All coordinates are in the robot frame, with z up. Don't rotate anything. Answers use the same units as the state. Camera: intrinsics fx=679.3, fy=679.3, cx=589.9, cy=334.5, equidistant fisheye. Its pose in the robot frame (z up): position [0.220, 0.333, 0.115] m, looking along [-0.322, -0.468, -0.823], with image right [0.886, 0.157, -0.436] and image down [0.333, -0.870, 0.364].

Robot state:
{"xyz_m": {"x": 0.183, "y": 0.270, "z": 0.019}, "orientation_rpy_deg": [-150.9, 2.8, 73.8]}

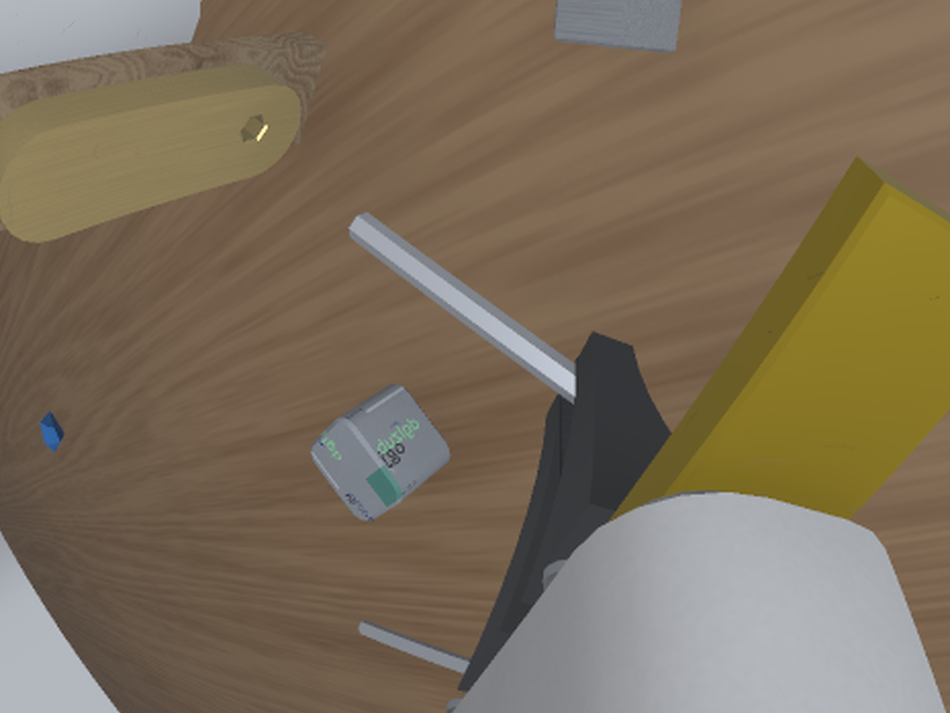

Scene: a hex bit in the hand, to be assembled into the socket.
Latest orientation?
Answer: [-150.9, 2.8, 73.8]
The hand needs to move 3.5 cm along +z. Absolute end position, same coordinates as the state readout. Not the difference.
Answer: {"x": 0.183, "y": 0.270, "z": 0.054}
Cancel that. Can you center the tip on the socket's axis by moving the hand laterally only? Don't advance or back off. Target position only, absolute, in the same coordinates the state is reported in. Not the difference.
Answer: {"x": 0.184, "y": 0.273, "z": 0.020}
